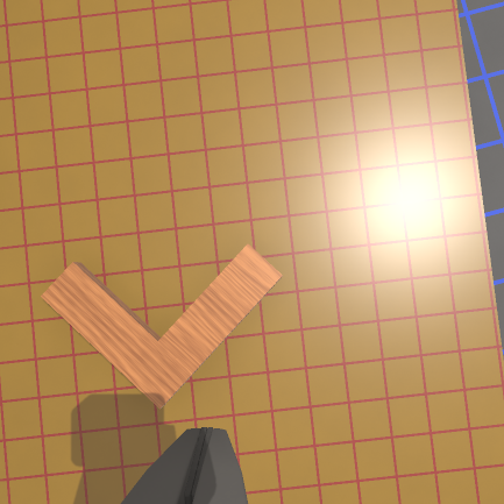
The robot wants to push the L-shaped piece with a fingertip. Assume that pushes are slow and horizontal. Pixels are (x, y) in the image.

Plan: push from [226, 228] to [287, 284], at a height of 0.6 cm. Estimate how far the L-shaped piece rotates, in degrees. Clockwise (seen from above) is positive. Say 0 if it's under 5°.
25
